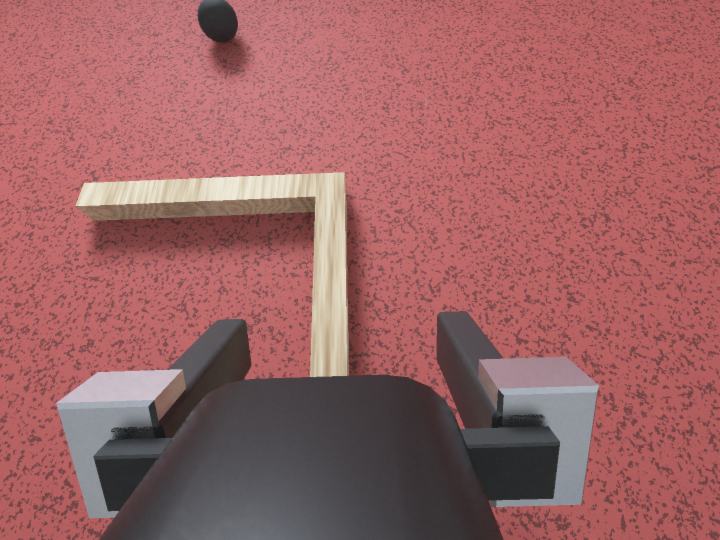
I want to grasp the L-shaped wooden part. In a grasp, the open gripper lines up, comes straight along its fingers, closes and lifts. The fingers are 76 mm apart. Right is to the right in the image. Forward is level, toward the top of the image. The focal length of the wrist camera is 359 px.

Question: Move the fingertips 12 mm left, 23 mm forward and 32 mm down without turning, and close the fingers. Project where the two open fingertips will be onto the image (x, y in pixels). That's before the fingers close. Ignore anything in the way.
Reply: (251, 314) and (398, 309)

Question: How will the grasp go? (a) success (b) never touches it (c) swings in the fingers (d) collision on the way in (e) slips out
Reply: a
